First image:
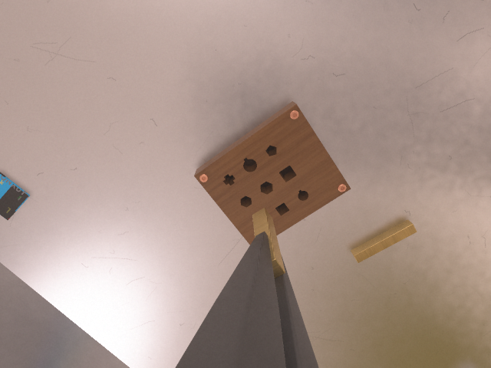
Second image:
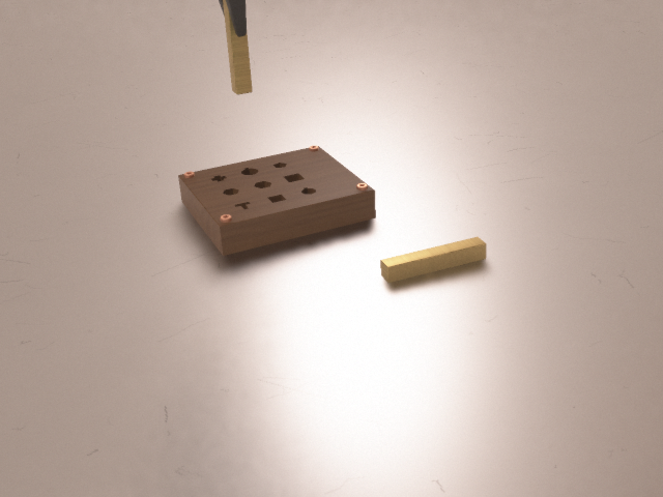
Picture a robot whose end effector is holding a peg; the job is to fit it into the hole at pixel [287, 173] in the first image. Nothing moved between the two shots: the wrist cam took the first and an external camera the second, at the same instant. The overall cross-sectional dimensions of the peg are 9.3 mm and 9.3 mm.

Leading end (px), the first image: (262, 216)
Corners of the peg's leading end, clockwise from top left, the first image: (251, 214), (264, 207), (272, 218), (259, 226)
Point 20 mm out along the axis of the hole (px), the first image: (292, 182)
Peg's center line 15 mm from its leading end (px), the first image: (264, 228)
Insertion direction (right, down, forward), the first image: [-0.03, -0.34, 0.94]
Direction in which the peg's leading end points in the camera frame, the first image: [-0.03, -0.35, 0.94]
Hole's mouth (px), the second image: (293, 177)
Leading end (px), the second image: (242, 91)
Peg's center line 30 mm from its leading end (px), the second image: (237, 37)
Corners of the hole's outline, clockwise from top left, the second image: (282, 176), (298, 173), (305, 179), (289, 182)
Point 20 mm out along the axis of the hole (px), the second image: (291, 145)
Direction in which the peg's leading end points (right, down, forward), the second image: [0.05, 0.88, 0.48]
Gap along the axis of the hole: 55 mm
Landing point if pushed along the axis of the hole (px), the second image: (251, 183)
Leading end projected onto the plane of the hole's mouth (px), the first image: (256, 185)
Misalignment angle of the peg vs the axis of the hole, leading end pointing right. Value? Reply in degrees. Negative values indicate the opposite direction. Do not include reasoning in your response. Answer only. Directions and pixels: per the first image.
0
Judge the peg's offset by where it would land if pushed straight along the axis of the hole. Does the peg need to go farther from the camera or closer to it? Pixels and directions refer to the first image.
Closer to the camera, by 2 mm.
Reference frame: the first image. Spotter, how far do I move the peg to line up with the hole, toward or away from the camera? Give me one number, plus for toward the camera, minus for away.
+2 mm
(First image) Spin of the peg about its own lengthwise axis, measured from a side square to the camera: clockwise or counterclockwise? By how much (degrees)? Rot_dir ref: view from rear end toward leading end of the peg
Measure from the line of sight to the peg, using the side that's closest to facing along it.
Counterclockwise, 23°
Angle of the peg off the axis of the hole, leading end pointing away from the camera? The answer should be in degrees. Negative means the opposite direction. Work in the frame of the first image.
-1
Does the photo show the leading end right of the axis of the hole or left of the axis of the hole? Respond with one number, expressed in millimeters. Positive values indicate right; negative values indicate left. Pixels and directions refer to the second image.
-25
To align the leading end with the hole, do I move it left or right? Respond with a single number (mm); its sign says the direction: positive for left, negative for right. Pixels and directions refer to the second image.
-25
